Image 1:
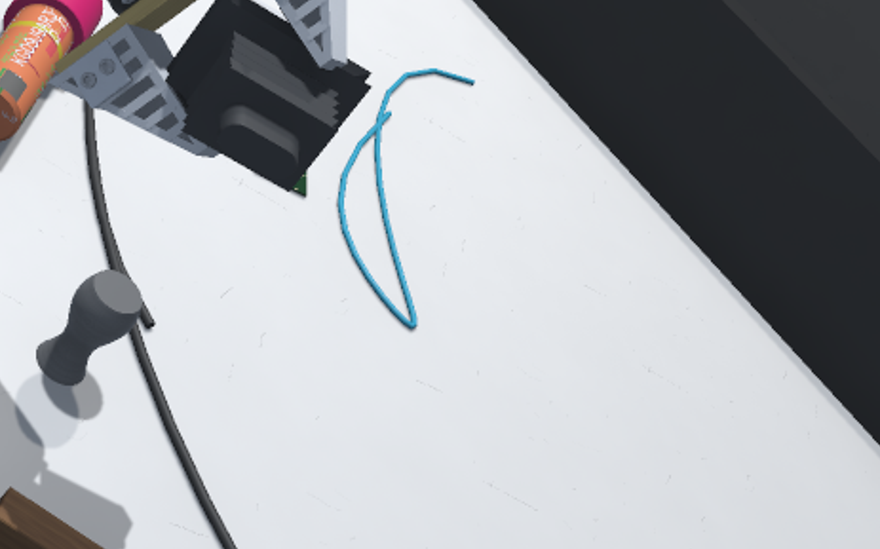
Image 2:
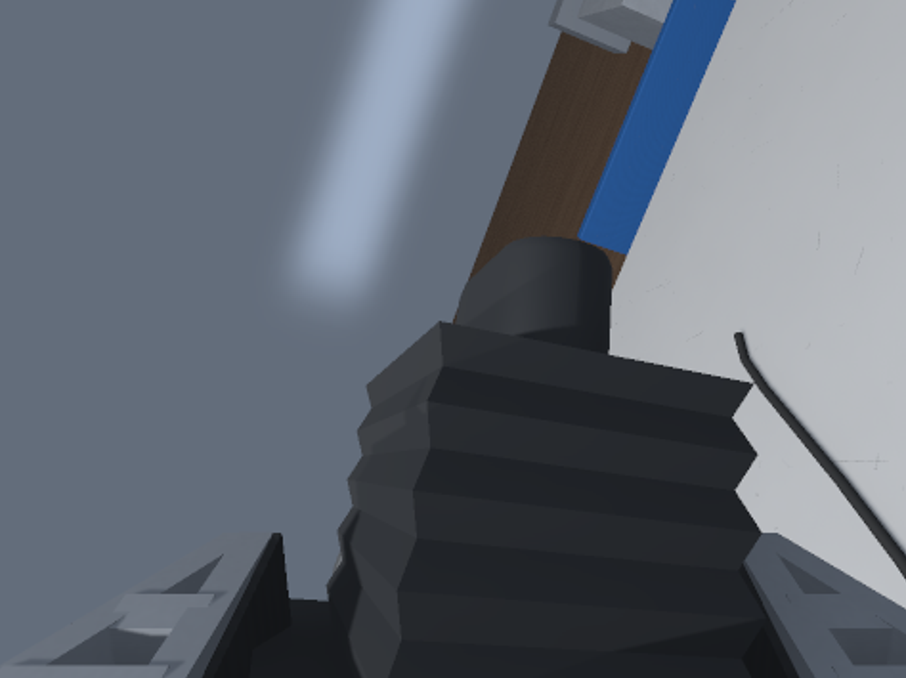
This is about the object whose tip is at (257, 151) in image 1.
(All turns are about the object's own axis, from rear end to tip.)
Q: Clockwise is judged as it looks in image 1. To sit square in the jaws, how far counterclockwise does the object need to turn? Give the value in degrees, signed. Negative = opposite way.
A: -19
